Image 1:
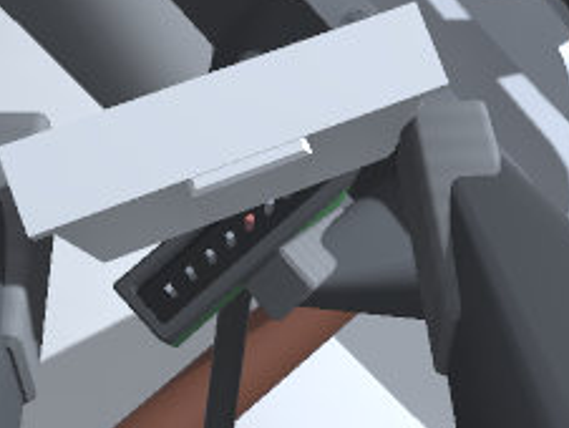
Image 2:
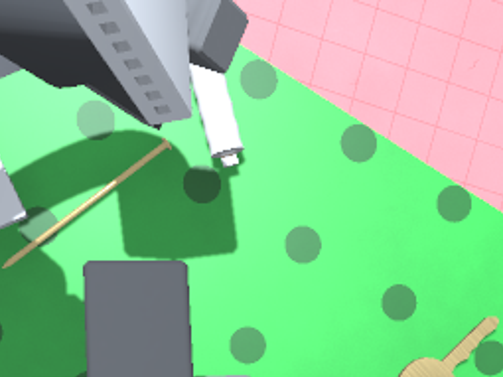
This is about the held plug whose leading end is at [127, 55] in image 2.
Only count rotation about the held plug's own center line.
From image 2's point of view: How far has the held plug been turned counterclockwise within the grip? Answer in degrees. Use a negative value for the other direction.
-18
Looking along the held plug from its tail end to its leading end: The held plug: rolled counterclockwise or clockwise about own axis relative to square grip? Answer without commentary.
Counterclockwise
